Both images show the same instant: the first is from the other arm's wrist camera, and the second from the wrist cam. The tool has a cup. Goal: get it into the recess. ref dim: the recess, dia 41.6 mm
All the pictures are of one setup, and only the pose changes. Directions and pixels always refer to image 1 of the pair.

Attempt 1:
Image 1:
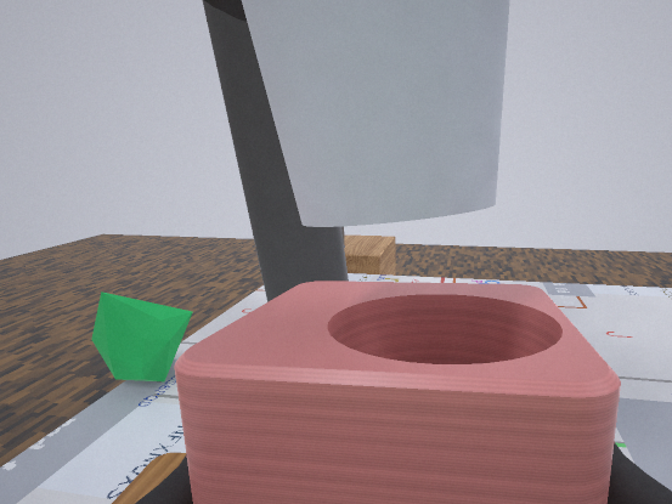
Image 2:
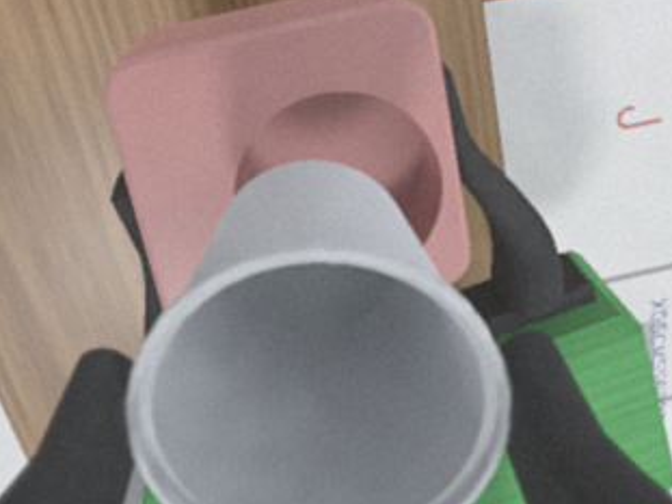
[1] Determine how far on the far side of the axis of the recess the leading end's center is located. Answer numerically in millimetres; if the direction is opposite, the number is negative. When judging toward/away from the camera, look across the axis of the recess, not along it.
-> -0.6

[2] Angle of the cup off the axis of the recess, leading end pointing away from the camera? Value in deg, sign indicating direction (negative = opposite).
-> 2

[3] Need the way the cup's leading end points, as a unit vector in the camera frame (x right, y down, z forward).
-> [0.10, 0.96, 0.25]

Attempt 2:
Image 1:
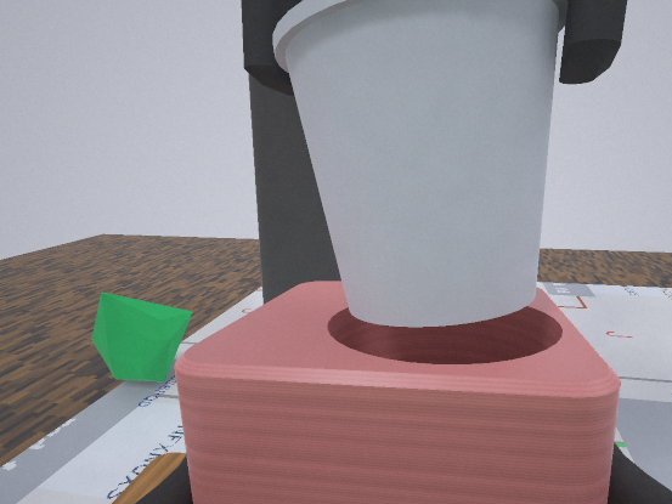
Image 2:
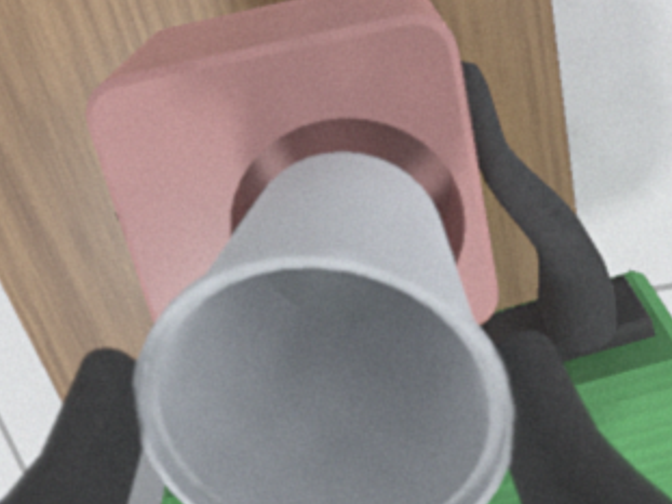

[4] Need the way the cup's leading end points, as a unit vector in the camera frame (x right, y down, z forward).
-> [0.11, 0.97, 0.22]

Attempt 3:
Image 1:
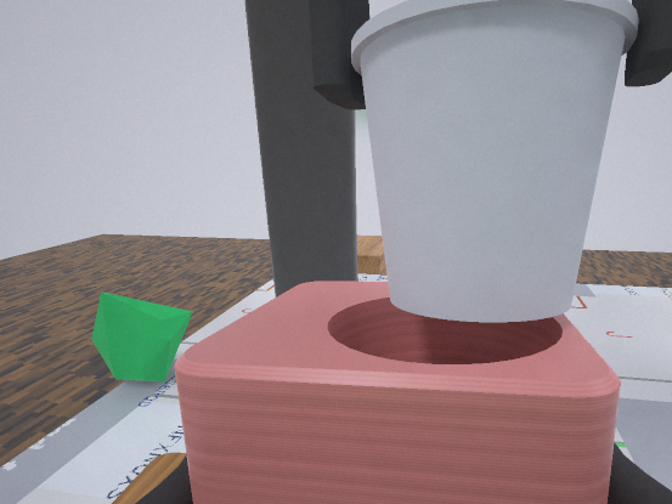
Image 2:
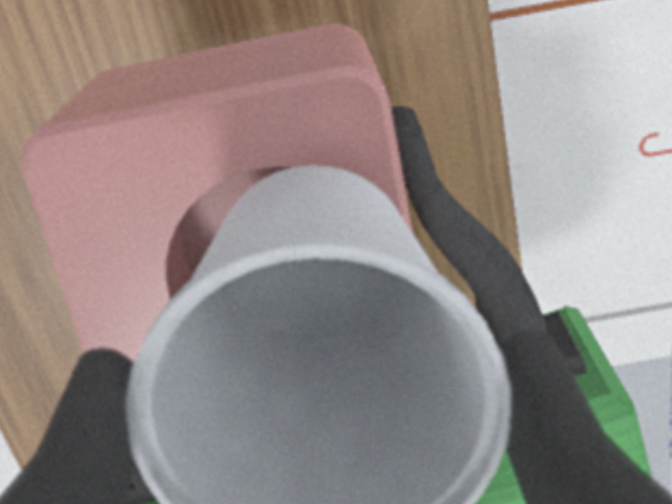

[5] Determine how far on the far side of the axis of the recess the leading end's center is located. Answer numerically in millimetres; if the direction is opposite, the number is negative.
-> 4.3

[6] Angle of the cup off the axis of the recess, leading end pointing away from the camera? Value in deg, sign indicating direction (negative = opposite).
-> -1

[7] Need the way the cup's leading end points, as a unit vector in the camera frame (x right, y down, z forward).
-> [0.01, 0.98, 0.20]

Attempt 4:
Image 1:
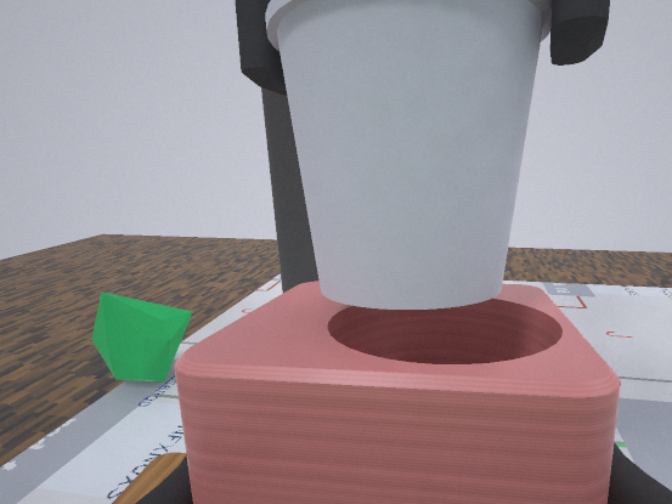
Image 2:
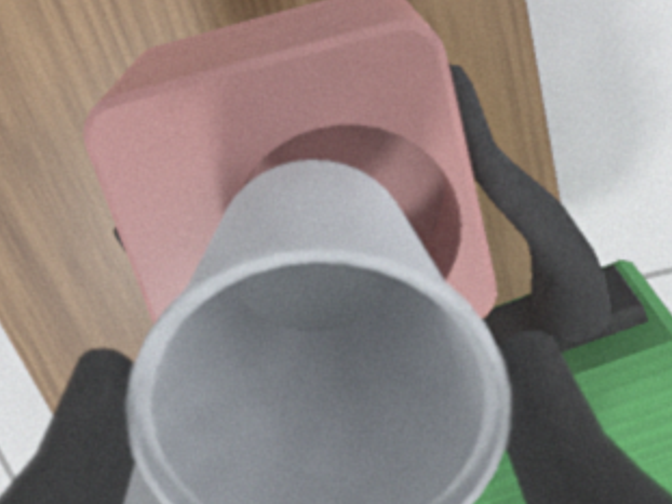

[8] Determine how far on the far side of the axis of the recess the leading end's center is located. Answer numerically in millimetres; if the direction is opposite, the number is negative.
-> 2.0

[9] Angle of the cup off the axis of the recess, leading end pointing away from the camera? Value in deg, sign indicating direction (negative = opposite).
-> 0

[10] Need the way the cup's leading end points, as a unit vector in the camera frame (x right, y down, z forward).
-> [0.02, 0.97, 0.22]

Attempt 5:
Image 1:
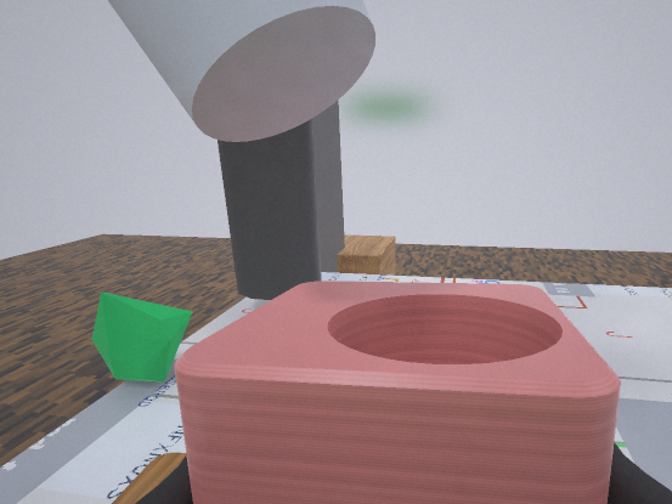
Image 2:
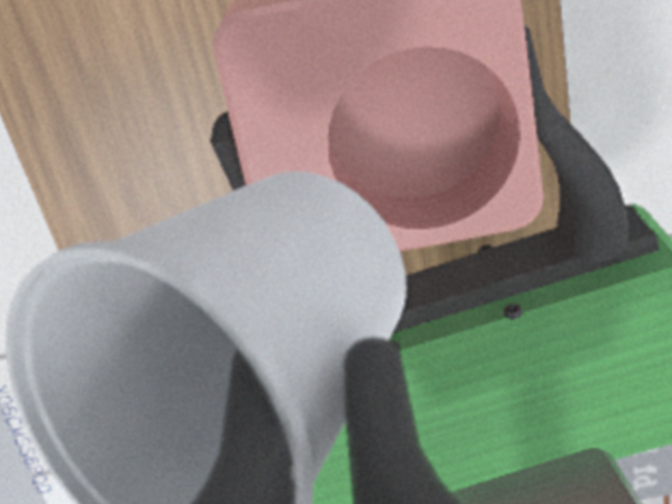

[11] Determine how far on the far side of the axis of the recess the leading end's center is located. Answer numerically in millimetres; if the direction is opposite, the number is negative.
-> 3.0

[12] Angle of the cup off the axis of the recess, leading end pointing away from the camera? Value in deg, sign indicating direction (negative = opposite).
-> -12

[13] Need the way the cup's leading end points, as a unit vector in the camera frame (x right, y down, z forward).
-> [0.48, 0.88, 0.03]
